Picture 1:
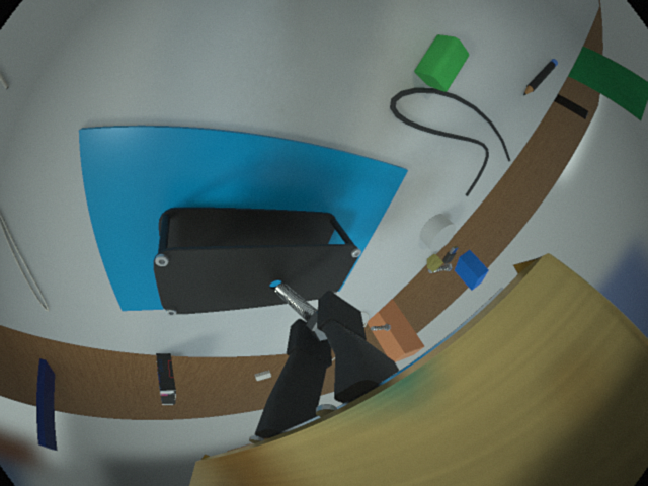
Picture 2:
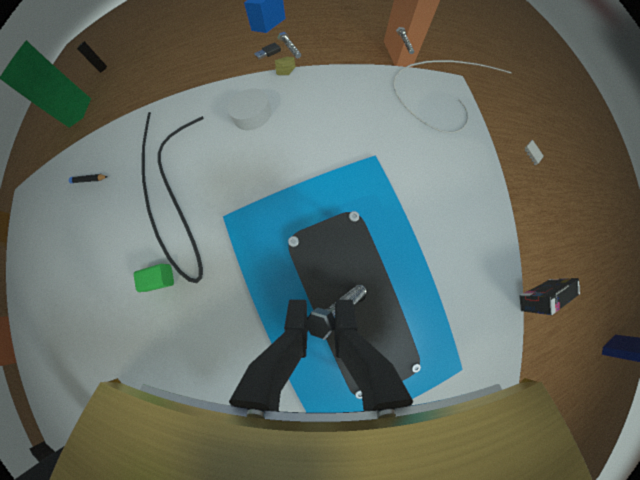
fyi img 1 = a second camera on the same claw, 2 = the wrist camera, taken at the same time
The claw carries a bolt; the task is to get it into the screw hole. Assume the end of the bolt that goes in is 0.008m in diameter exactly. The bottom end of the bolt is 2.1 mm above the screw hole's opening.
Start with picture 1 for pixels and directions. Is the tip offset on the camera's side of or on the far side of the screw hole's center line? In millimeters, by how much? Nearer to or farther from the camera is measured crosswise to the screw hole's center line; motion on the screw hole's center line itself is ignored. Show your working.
Tip at (281, 288), screw hole at (276, 285)
Gap along the axis ≈ 2.1 mm
Pushed straight in, it lands at (280, 286)
Its miss has a component of 2.6 px away from the camera
Scale that way ≈ 0.93 px/mm
Offset = 2.6 / 0.93 = 2.8 mm
Final answer: far side, 2.8 mm

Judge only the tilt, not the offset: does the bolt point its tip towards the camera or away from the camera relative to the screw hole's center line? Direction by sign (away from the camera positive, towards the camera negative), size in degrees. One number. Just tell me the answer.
30

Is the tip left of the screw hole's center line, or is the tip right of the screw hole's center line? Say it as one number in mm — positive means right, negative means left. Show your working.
Tip at (281, 288), screw hole at (276, 285)
Gap along the axis ≈ 2.1 mm
Pushed straight in, it lands at (280, 286)
Its miss has a component of 3.3 px right
Scale that way ≈ 1.59 px/mm
Offset = 3.3 / 1.59 = 2.1 mm
Final answer: 2.1

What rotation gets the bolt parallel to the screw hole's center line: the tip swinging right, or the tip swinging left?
right
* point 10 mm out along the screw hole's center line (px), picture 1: (281, 297)
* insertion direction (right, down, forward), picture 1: [-0.41, -0.67, 0.62]
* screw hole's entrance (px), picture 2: (359, 295)
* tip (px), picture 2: (360, 290)
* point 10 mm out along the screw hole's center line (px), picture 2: (362, 297)
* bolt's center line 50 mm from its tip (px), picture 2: (323, 321)
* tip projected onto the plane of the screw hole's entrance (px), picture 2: (359, 290)
